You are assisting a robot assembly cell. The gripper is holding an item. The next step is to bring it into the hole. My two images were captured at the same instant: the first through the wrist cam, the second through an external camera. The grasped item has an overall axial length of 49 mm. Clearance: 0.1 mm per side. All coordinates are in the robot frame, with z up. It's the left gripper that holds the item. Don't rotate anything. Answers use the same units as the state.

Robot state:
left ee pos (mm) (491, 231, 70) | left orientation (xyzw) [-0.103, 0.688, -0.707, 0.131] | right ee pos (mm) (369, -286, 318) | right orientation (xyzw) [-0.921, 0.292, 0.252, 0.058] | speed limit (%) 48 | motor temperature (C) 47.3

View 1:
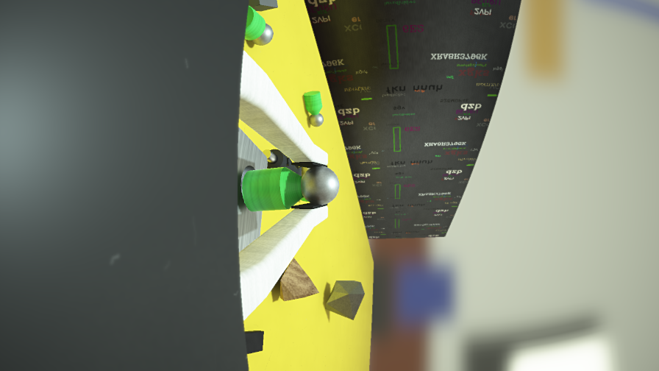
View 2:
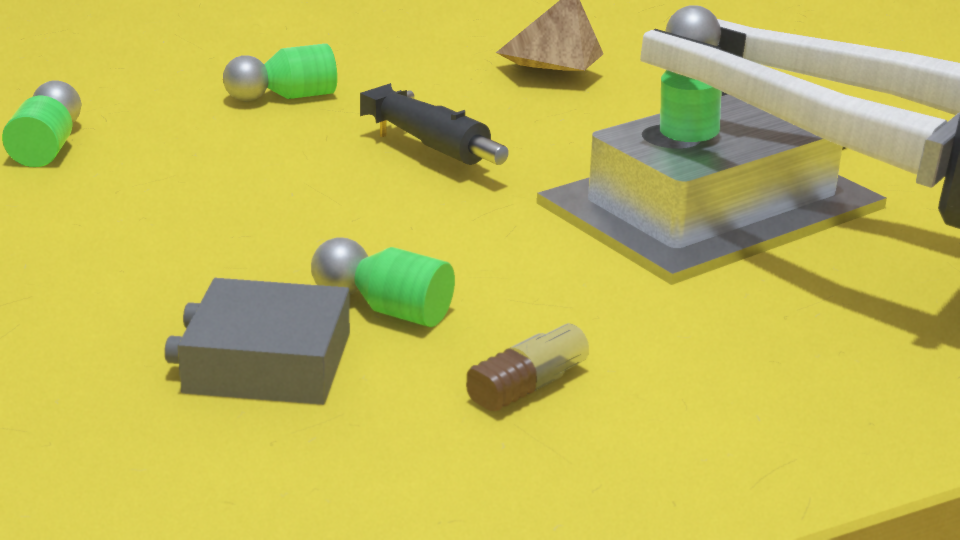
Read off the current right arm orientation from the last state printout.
[-0.921, 0.292, 0.252, 0.058]
